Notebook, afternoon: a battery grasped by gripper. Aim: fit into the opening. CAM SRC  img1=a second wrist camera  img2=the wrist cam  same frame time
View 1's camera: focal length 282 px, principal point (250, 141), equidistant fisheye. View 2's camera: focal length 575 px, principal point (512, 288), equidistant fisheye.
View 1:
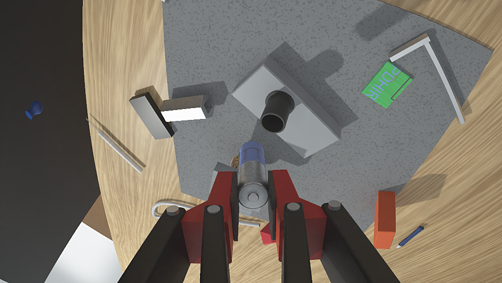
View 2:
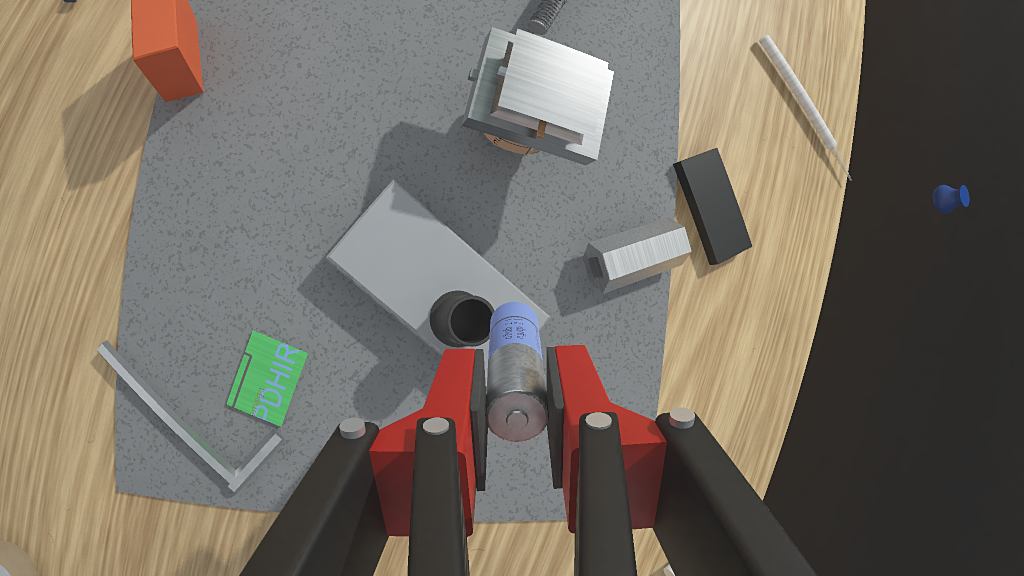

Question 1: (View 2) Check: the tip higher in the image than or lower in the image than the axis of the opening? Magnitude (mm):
0.4 mm higher

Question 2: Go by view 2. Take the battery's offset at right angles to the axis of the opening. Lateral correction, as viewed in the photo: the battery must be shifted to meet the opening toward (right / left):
Left

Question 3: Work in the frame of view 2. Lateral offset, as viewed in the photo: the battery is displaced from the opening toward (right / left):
Right

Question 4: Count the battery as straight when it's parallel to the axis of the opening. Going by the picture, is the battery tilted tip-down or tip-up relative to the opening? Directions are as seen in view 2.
tip-up

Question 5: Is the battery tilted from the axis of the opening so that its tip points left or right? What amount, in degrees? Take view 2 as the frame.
15.7° right

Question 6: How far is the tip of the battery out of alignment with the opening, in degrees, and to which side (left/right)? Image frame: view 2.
15.7 degrees, right
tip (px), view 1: (251, 151)
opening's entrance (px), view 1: (272, 123)
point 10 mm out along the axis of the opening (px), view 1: (268, 133)
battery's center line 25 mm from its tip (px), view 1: (252, 170)
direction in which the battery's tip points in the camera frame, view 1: [-0.01, -0.37, 0.93]
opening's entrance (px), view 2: (472, 321)
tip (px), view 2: (514, 323)
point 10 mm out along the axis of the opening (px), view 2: (479, 322)
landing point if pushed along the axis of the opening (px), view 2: (488, 319)
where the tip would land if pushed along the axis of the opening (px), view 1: (263, 122)
